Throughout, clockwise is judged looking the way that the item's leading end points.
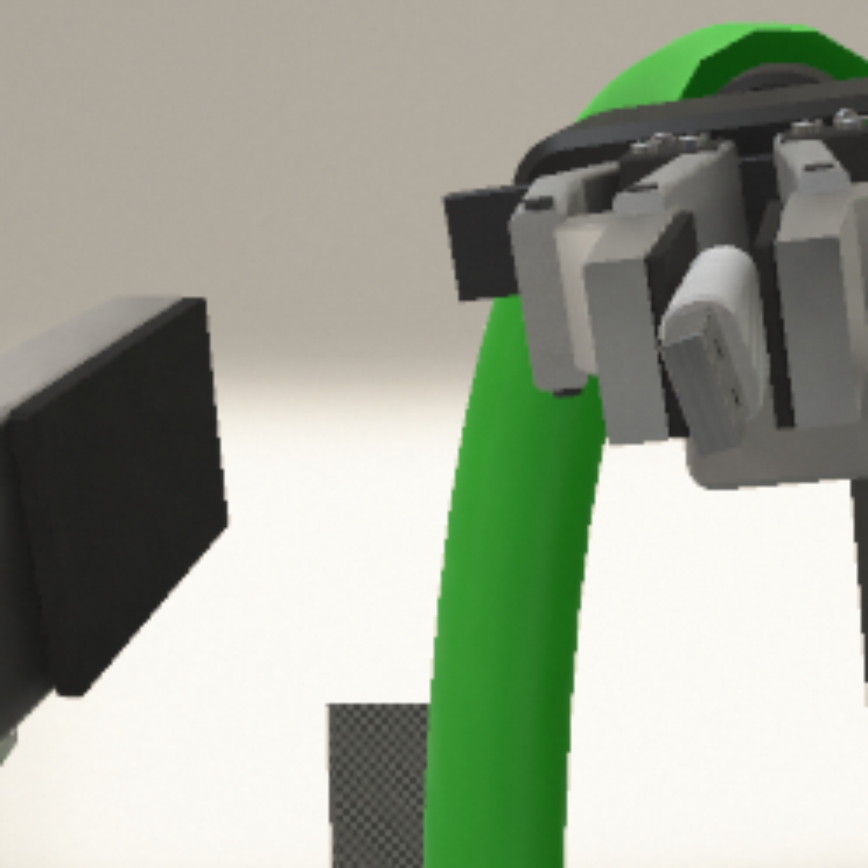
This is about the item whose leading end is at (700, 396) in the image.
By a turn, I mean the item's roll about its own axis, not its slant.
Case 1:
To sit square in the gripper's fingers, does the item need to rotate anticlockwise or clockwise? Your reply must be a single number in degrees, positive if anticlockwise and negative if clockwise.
12.2
